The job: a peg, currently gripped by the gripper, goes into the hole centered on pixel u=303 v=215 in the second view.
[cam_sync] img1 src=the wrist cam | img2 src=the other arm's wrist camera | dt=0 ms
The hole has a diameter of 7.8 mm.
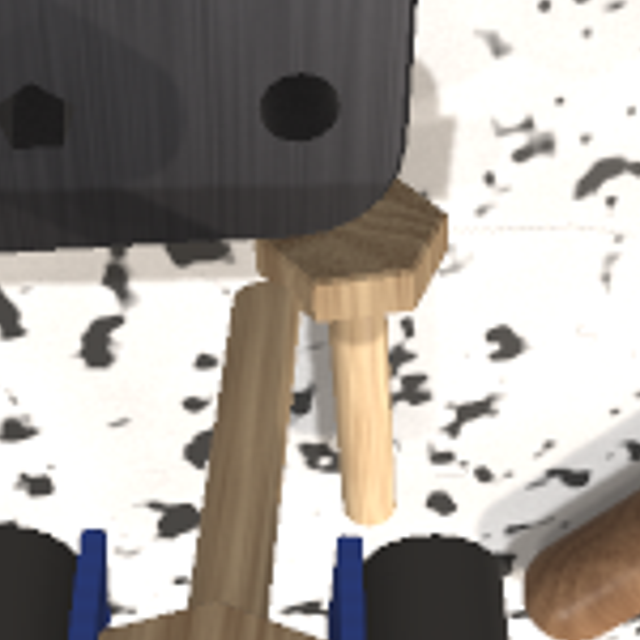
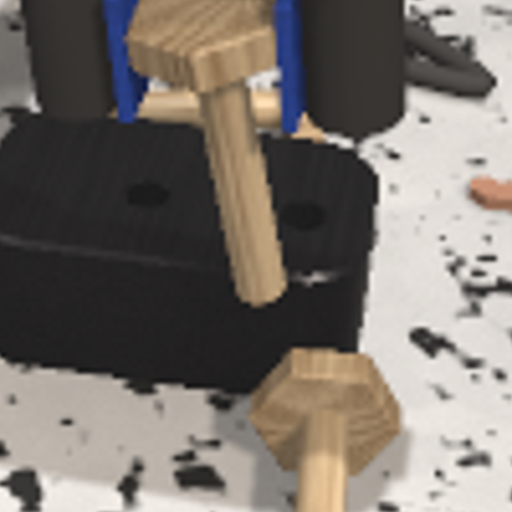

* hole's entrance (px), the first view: x=299, y=108
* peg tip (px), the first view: x=266, y=305
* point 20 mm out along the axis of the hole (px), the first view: x=325, y=238
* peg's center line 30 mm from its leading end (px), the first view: x=236, y=545
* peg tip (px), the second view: x=261, y=287
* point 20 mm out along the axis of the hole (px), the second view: x=313, y=106
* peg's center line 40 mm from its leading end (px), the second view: x=217, y=62
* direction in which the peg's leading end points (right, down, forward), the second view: [0.13, 0.69, 0.71]
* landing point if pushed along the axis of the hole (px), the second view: x=260, y=300
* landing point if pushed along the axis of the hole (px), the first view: x=264, y=290
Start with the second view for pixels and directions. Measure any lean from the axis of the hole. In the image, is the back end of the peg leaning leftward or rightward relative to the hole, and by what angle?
Leftward, 11°
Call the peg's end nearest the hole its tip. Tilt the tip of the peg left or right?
Left
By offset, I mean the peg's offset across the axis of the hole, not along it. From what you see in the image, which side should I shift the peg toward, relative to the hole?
The right
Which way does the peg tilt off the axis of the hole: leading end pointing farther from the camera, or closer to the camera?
farther
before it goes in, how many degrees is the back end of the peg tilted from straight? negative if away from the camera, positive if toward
+5°
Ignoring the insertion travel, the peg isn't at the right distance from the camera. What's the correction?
Move it farther from the camera.
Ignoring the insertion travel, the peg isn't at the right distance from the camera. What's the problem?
It's too close to the camera.
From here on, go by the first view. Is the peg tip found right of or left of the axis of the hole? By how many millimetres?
left, 6.5 mm
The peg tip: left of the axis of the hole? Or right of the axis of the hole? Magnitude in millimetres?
left, 6.5 mm
